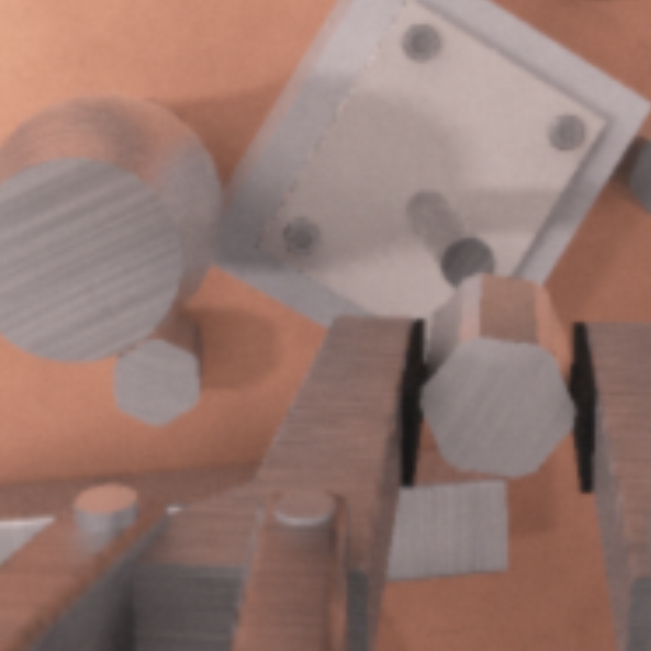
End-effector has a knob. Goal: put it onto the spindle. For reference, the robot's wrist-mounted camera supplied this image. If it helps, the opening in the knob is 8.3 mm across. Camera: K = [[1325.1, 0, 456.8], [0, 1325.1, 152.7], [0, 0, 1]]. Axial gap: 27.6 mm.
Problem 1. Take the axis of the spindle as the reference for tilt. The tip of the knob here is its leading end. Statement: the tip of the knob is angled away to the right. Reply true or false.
true

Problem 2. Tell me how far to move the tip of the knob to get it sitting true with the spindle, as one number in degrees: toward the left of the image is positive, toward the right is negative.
11°

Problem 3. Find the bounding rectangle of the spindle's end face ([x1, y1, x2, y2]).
[441, 238, 495, 291]

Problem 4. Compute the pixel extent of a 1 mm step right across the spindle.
6.8

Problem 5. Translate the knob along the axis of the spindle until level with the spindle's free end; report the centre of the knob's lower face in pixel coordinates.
[462, 283]

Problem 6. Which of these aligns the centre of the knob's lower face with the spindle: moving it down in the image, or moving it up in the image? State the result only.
Up

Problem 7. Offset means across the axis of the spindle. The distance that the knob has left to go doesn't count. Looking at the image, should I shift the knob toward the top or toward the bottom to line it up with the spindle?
Shift it toward the top of the image.

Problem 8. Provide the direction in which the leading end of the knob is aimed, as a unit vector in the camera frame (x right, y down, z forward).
[0.03, -0.22, 0.98]

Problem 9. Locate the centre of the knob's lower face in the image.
[498, 334]

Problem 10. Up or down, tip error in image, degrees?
Up 5°

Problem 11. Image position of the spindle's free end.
[468, 265]

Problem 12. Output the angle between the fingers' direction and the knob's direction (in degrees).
0 degrees
